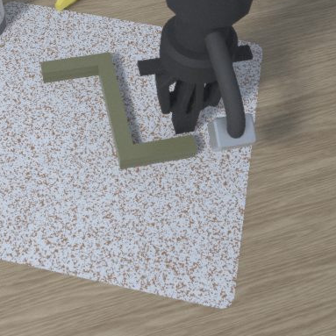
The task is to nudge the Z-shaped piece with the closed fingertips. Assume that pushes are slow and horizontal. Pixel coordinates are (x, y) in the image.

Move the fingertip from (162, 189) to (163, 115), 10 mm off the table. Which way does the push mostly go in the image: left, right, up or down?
up

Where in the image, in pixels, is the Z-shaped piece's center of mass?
(114, 107)

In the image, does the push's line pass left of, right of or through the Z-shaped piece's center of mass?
Right of it

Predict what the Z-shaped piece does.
It slides, and turns counterclockwise by about 20° (seen from above).
